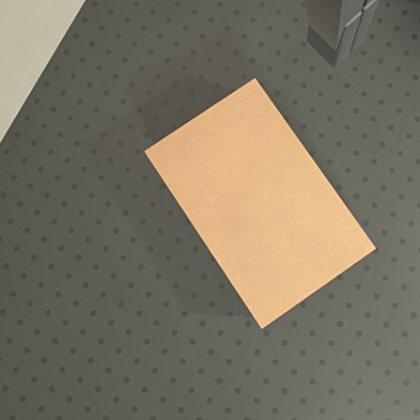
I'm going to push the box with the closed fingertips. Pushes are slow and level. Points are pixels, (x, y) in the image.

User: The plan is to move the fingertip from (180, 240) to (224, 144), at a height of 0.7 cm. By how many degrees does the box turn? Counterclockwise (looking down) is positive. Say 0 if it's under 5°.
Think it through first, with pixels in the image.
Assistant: In the image, it goes mostly up.
The center of mass is at (260, 201).
The push's line passes left of the center of mass.
Pushing up, left of the center of mass, turns it clockwise.
Answer: -33
